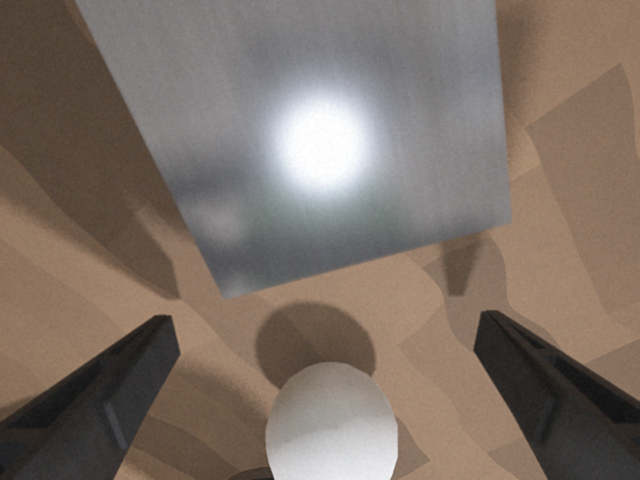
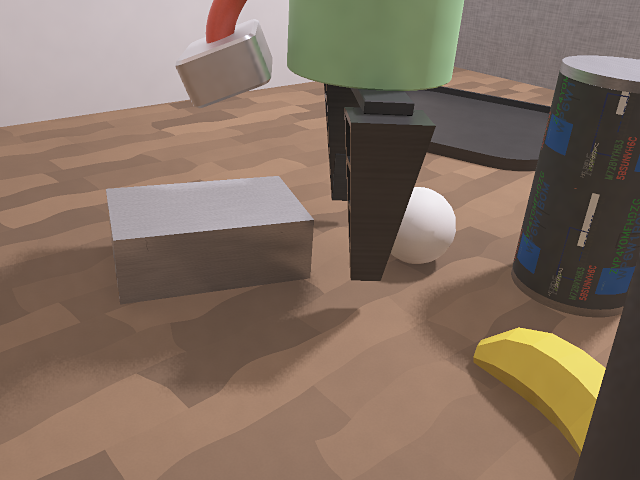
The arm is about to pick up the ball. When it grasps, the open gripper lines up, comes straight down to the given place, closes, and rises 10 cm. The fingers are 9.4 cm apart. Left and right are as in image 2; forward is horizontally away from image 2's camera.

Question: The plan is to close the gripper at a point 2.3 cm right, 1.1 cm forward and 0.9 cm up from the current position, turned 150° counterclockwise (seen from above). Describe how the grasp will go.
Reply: The body of the gripper hits the can on the way in.
